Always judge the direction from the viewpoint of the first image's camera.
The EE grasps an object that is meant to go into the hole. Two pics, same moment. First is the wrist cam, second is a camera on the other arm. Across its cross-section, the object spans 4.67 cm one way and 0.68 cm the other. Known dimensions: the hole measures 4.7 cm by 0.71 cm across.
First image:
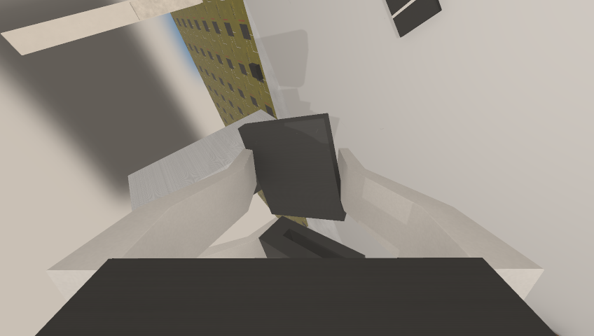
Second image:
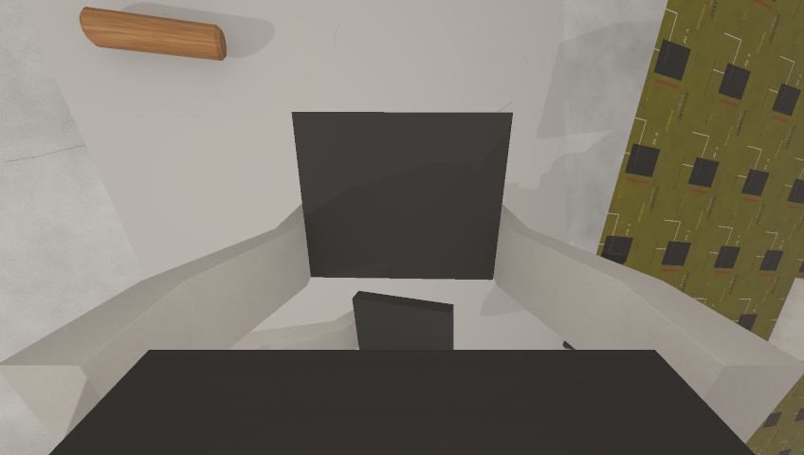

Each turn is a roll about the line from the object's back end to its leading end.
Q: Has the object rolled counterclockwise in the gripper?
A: No
